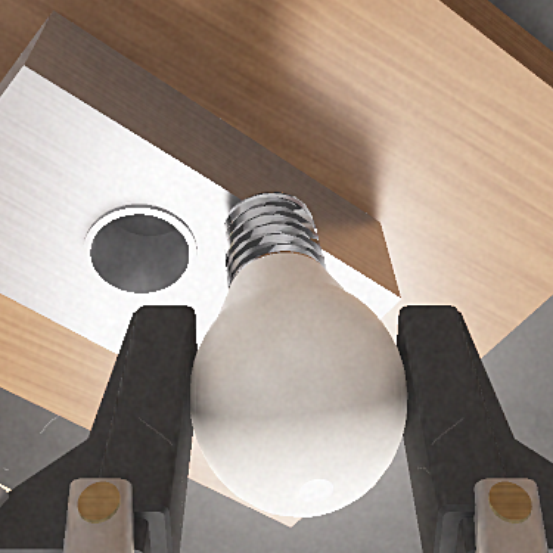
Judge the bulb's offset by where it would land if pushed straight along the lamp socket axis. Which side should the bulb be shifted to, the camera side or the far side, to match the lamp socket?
The far side, 7.5 mm.
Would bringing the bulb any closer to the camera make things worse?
Yes
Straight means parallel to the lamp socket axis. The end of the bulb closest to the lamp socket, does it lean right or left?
It leans left.
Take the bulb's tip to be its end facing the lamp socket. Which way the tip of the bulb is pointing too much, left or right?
It points too much to the left.
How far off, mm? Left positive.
-22.8 mm
